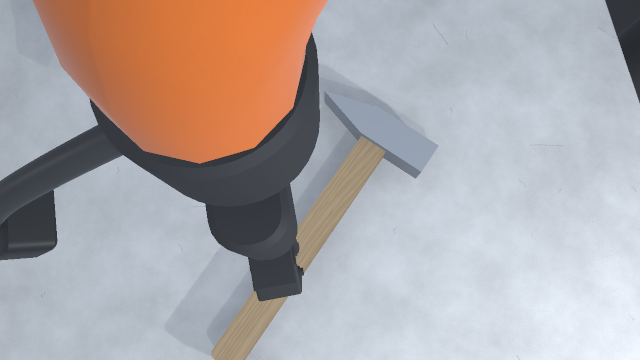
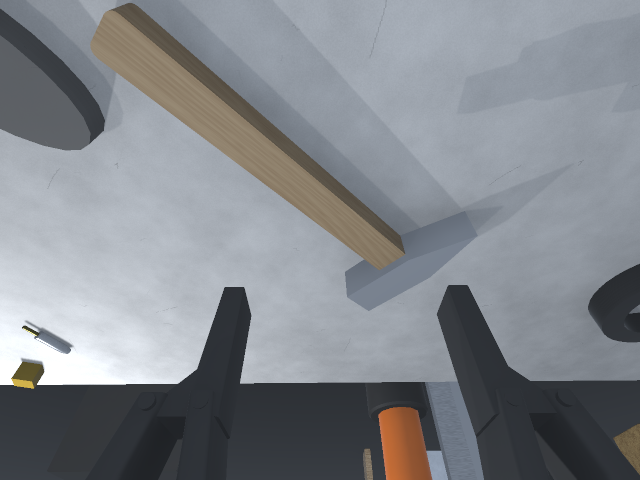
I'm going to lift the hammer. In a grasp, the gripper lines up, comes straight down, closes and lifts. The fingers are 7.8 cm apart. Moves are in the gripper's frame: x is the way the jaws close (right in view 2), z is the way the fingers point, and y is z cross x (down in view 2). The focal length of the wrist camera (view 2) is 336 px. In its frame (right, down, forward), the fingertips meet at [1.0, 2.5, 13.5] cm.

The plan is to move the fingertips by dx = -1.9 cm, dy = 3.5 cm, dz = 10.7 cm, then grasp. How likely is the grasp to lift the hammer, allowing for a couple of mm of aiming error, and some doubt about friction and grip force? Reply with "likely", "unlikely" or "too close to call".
unlikely

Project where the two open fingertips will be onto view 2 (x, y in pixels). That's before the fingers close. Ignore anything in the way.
[251, 209] and [361, 208]
